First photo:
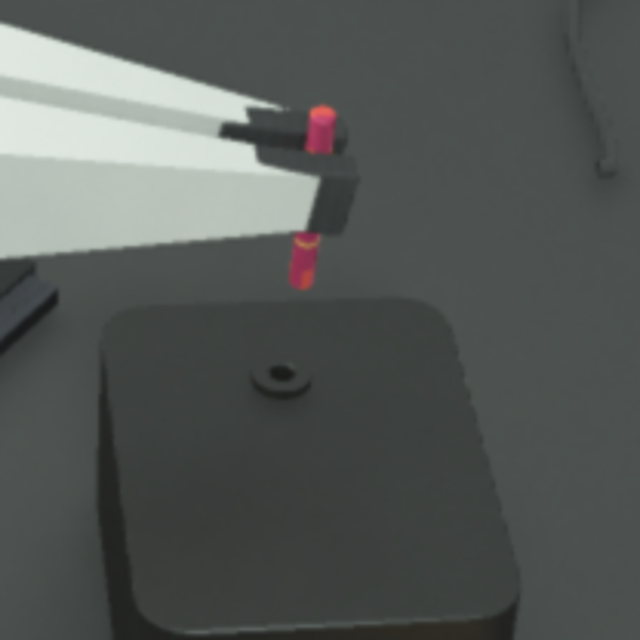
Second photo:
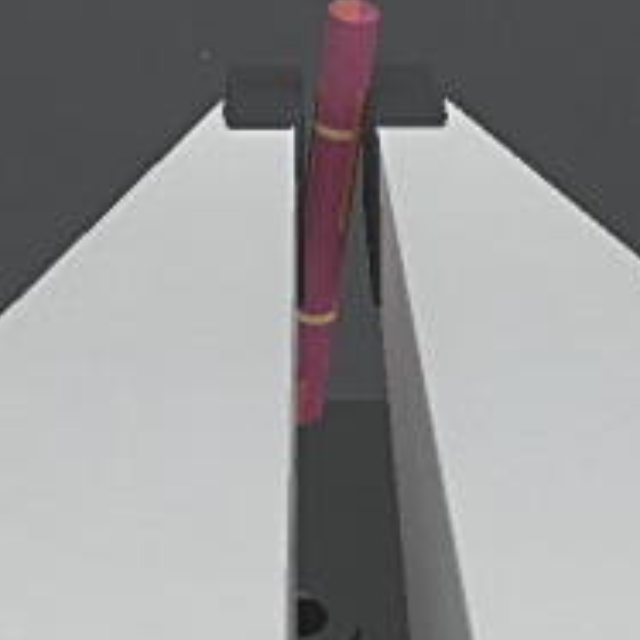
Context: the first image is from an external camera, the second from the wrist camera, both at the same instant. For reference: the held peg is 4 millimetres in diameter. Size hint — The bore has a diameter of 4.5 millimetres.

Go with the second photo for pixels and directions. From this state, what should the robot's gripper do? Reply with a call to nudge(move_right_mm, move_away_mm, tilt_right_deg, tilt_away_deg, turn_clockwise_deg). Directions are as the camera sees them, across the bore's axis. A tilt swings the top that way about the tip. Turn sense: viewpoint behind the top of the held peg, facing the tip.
nudge(0.1, -2.1, -8, -1, 0)
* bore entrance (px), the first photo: [281, 372]
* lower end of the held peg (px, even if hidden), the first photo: [301, 282]
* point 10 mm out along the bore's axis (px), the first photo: [285, 326]
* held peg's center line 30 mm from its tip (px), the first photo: [318, 149]
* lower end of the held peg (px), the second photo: [297, 413]
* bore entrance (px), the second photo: [301, 614]
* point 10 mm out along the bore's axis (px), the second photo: [299, 519]
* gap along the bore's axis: 19.2 mm
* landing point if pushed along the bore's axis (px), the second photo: [299, 596]
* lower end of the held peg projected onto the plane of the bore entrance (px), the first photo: [293, 371]
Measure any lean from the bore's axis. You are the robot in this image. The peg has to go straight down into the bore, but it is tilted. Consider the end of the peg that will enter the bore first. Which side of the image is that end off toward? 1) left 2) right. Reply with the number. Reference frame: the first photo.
1
